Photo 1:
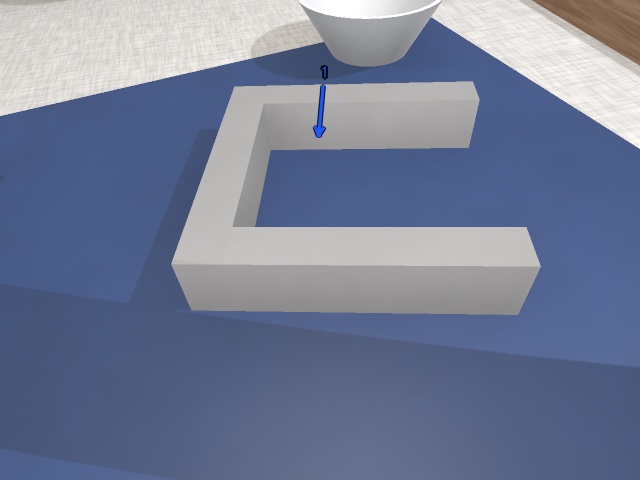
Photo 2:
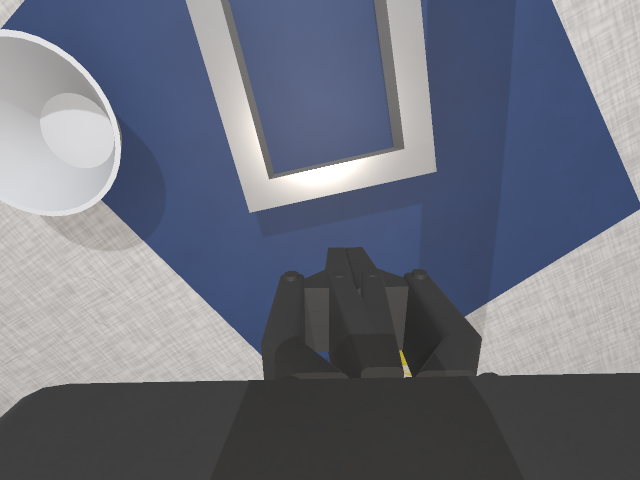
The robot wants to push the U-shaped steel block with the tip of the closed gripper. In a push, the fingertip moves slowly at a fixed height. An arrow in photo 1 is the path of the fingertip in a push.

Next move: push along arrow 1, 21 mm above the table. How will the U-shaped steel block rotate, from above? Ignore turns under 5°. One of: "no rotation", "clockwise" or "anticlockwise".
no rotation
